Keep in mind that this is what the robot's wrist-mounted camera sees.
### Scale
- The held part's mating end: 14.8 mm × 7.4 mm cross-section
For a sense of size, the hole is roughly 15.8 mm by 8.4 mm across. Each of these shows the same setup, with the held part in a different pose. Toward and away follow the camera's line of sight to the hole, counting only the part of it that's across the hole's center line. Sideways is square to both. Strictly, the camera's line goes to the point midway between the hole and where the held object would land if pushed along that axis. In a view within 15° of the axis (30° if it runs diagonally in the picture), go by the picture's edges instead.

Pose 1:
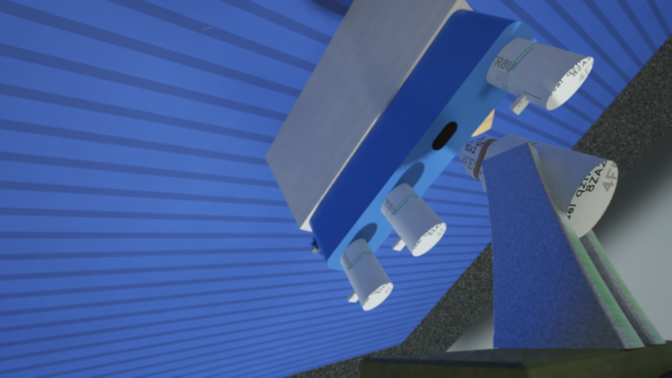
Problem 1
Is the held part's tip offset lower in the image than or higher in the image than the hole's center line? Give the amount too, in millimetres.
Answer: 0 mm
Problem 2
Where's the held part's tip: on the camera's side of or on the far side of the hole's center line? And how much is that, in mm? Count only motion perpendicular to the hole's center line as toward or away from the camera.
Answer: camera's side, 15 mm
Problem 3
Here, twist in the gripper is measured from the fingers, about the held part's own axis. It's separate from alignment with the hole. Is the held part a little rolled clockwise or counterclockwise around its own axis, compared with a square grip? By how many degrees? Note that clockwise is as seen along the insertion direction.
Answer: counterclockwise, 18°
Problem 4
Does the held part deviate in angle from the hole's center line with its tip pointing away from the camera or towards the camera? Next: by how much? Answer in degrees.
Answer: away, 16°
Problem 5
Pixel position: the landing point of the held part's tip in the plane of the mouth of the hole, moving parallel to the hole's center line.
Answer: [426, 122]
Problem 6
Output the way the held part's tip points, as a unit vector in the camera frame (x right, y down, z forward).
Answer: [-0.22, -0.35, 0.91]

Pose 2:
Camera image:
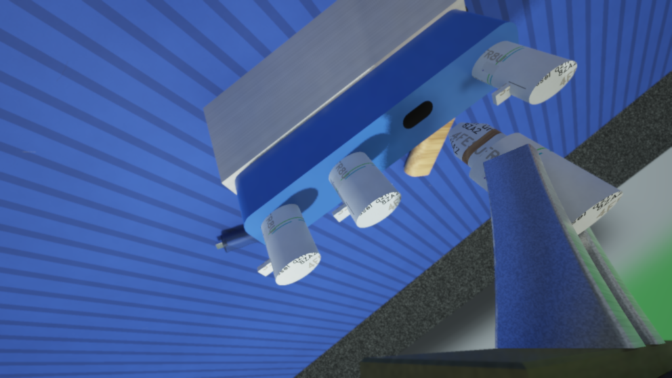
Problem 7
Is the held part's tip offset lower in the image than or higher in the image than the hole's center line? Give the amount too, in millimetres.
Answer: higher, 4 mm
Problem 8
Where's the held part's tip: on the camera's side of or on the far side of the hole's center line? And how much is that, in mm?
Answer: camera's side, 7 mm
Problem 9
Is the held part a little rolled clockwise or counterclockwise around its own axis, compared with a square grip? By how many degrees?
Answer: clockwise, 22°
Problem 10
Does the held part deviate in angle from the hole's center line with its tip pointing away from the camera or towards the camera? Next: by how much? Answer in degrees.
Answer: towards, 3°
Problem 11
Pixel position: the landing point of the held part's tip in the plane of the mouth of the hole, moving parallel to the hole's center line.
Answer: [413, 101]
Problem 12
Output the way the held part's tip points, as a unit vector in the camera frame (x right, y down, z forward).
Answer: [-0.40, -0.59, 0.70]
